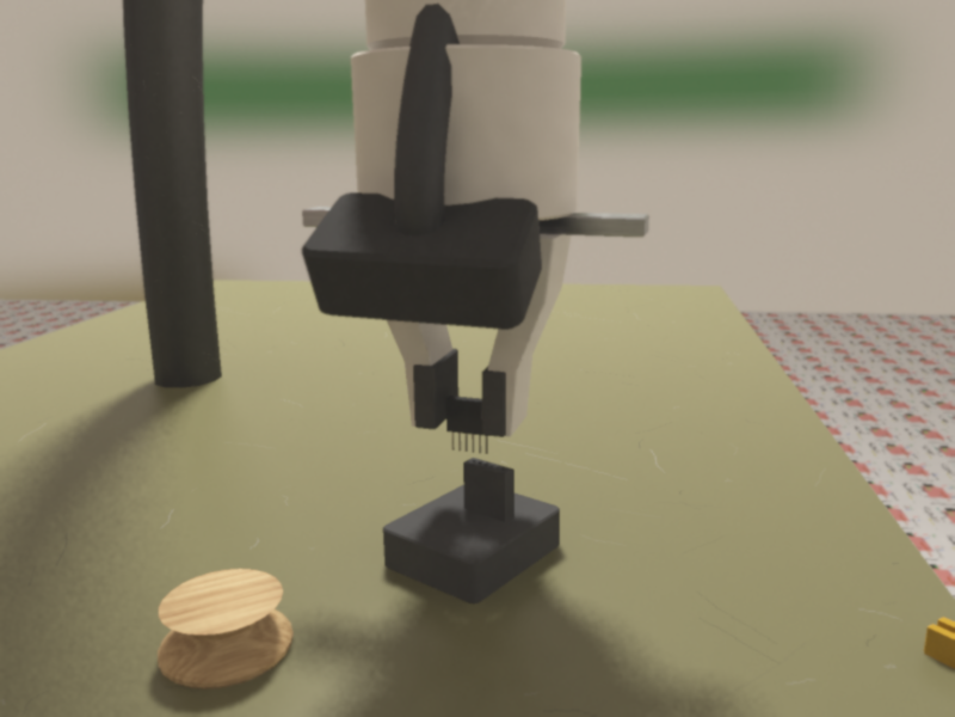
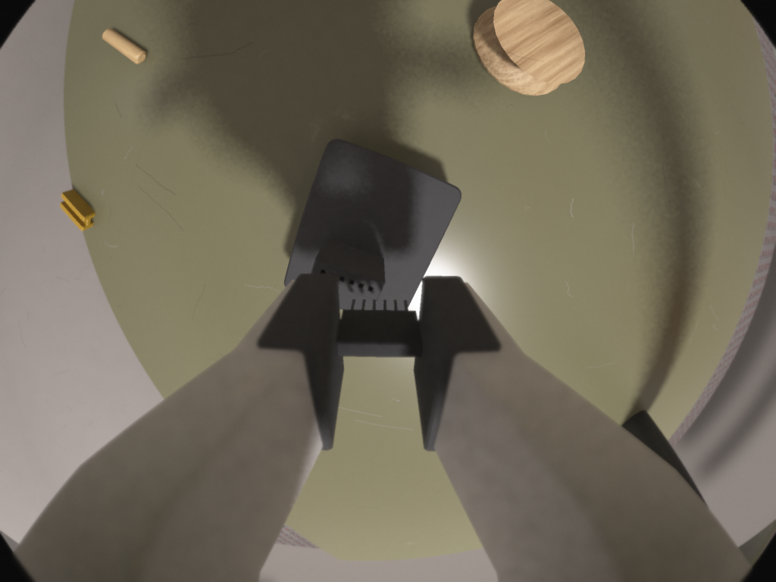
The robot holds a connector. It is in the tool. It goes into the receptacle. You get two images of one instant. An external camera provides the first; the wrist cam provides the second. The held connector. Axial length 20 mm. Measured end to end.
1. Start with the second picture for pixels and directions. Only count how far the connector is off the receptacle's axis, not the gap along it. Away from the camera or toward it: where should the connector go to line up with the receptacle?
Toward it
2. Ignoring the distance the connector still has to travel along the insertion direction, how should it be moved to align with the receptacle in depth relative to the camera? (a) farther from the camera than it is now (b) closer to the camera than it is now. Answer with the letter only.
b
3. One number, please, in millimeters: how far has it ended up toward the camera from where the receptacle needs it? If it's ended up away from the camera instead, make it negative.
-3 mm
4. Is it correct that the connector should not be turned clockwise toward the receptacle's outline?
No
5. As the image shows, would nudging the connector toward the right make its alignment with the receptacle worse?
Yes
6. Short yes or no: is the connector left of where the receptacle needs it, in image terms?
No
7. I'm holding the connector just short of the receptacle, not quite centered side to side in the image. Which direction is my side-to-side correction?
Leftward.
